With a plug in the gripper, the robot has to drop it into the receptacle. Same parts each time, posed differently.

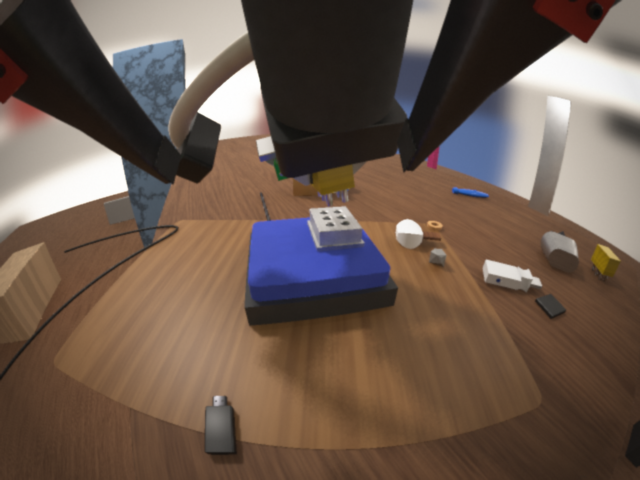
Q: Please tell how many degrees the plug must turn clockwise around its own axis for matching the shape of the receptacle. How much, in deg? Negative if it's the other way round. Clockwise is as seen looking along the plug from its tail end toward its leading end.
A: 5
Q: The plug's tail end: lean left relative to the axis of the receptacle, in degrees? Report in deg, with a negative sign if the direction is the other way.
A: 10
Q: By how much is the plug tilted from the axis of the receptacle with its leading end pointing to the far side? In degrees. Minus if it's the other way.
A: 3
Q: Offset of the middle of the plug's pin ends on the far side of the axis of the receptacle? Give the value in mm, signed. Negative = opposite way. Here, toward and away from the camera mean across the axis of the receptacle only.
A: -2.9
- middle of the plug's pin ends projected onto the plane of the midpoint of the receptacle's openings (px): (332, 218)

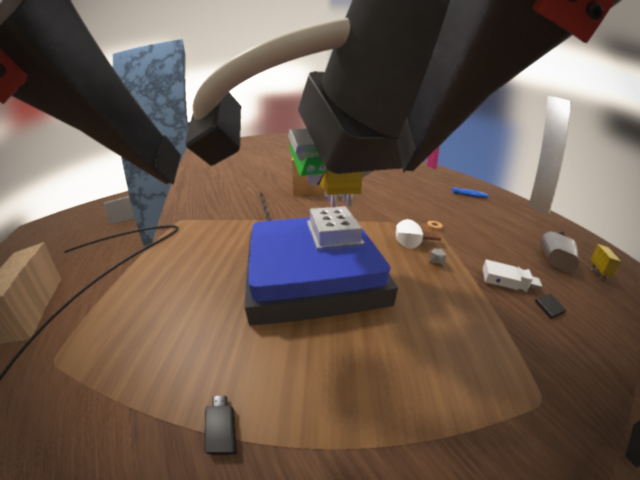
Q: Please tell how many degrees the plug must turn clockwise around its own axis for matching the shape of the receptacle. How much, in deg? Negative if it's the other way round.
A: 0
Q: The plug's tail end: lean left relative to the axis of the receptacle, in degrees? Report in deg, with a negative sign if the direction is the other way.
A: 0
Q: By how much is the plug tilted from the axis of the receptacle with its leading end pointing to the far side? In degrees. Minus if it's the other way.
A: 0
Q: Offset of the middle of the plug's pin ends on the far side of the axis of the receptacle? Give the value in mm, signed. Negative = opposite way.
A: -0.2
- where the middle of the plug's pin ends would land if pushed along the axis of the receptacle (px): (337, 217)

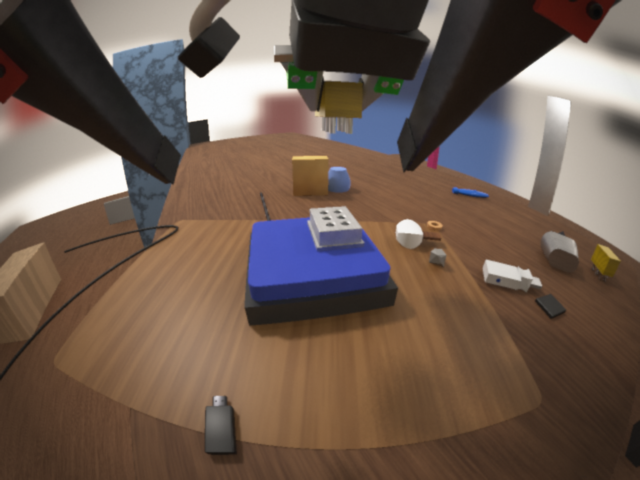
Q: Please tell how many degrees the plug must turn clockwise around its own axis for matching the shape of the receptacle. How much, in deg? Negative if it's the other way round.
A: 0
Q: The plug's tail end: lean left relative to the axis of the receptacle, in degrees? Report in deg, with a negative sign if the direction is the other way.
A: 0
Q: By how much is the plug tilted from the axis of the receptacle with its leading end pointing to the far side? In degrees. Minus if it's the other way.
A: 0
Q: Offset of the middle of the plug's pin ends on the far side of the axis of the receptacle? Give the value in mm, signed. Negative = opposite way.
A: 0.0
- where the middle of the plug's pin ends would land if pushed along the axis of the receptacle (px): (334, 217)

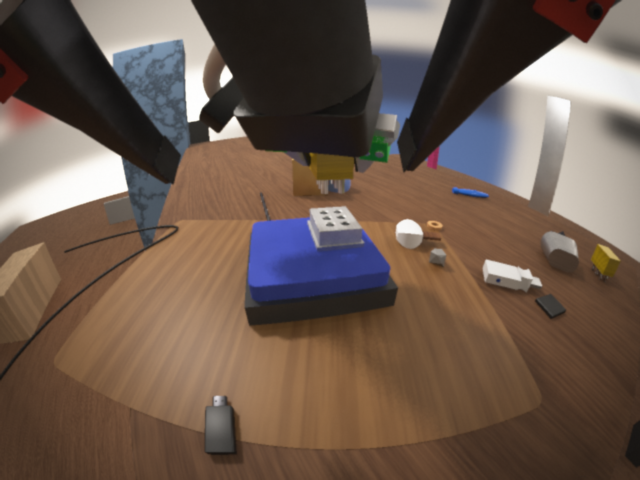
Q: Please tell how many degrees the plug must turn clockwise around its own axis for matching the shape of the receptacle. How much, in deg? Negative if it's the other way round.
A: -1
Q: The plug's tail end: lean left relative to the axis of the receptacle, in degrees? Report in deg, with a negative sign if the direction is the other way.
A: 0
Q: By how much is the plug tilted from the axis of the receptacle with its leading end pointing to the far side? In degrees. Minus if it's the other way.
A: 0
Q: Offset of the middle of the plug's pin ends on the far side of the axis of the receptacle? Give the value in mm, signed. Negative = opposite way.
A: -6.4
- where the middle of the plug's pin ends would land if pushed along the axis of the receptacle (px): (328, 220)

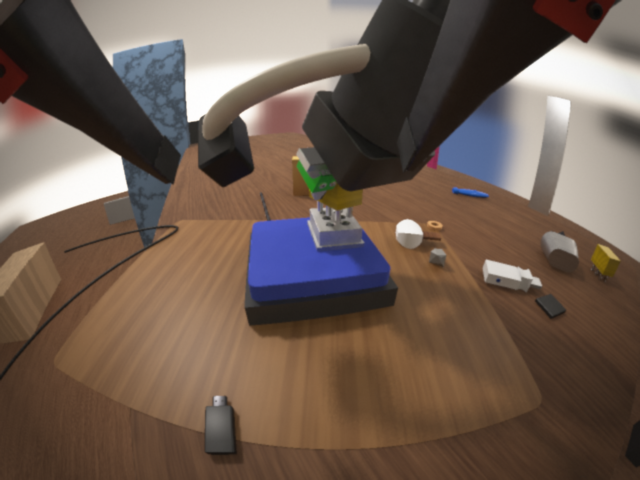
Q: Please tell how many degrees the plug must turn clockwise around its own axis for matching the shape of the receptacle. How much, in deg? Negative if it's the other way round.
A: 24
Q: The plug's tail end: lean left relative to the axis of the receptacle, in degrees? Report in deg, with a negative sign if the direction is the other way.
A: 0
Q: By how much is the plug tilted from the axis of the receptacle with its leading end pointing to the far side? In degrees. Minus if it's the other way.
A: 0
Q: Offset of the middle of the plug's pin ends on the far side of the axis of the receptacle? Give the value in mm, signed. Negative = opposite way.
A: 3.1
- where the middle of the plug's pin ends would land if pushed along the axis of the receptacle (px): (334, 215)

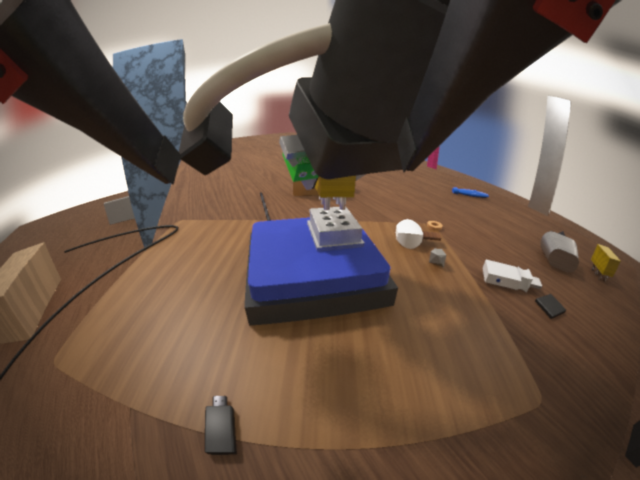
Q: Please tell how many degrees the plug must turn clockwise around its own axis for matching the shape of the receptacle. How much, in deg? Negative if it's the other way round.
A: -2
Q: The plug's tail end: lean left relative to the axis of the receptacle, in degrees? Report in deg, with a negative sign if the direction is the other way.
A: -2
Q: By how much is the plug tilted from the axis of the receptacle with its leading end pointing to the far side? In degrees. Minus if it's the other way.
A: -1
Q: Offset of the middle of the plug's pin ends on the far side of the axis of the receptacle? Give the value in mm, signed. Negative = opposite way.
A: -0.6
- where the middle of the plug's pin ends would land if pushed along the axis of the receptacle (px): (331, 217)

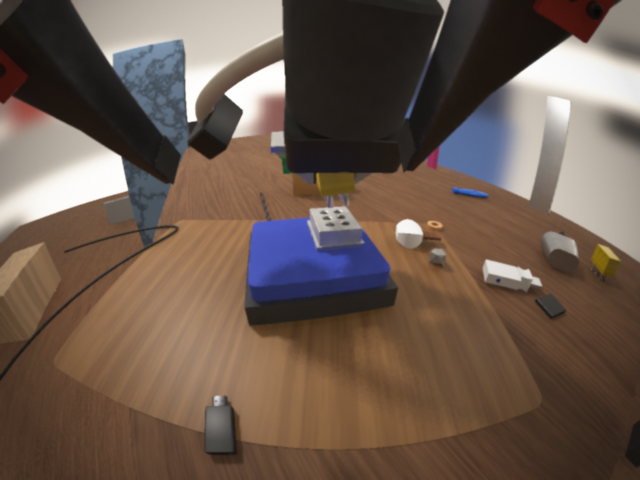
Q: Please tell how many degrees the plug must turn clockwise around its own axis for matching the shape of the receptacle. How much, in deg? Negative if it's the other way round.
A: -6
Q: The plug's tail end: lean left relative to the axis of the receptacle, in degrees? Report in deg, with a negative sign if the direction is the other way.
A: 7
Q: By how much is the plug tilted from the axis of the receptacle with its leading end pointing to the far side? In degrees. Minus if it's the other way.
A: -2
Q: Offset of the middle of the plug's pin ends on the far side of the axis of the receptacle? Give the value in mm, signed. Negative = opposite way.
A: 4.7
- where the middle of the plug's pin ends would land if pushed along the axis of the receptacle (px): (335, 215)

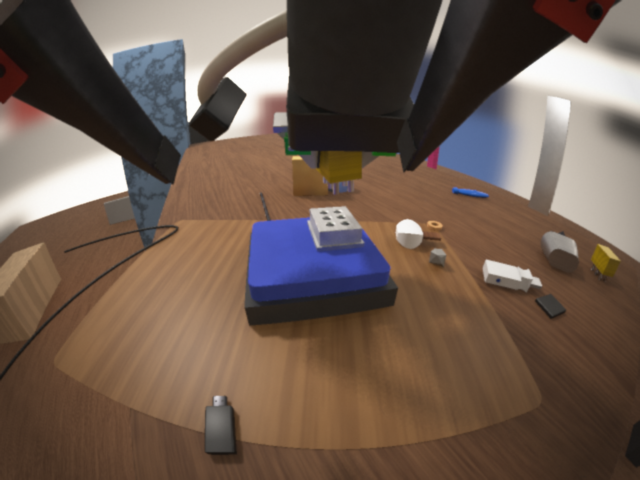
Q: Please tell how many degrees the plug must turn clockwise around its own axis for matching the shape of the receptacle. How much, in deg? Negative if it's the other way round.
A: 6
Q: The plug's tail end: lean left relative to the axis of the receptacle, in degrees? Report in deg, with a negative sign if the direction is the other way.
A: 4
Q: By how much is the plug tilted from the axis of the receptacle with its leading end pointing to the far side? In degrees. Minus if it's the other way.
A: 7
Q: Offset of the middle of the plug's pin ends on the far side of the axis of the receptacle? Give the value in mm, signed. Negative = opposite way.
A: 6.0
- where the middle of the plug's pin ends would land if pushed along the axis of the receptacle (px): (336, 214)
